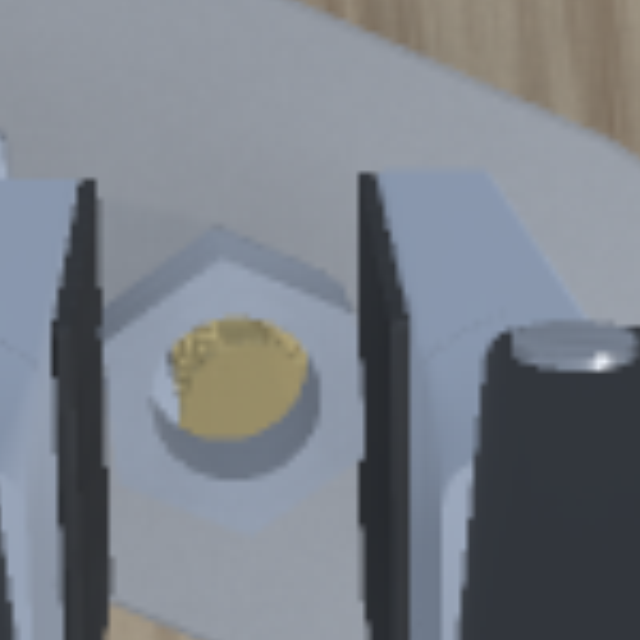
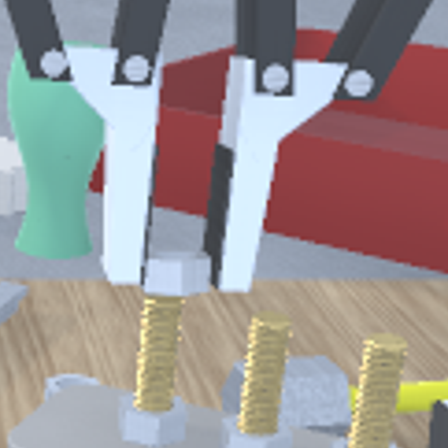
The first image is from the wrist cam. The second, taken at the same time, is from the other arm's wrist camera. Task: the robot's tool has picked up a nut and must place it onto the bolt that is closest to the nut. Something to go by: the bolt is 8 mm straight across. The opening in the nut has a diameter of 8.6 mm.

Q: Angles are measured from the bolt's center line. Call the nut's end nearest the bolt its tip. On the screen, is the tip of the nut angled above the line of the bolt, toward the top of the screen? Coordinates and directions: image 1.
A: Yes
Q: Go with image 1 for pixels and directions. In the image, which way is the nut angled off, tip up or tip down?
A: Tip up
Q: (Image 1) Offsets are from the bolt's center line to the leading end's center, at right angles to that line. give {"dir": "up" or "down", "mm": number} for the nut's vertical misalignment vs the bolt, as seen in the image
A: {"dir": "up", "mm": 3.1}
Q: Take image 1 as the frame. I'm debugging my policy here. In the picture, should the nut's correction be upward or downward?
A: Downward
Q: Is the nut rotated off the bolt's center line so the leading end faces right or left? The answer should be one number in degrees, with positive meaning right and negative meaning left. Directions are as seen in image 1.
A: -3
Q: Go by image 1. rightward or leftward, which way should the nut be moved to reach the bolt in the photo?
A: rightward
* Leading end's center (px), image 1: (225, 362)
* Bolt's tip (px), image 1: (251, 411)
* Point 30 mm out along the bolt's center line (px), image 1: (281, 521)
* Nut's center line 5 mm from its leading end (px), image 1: (233, 389)
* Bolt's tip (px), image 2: (163, 297)
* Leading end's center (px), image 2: (173, 289)
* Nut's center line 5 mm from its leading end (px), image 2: (174, 264)
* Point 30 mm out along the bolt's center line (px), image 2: (178, 148)
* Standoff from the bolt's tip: 0.29 cm
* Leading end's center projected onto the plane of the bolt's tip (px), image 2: (172, 303)
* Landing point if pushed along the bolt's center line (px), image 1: (224, 354)
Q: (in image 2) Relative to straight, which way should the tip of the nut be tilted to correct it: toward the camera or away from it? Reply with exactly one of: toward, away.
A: away
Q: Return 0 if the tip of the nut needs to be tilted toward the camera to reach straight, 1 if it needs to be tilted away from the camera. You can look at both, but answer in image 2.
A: 1
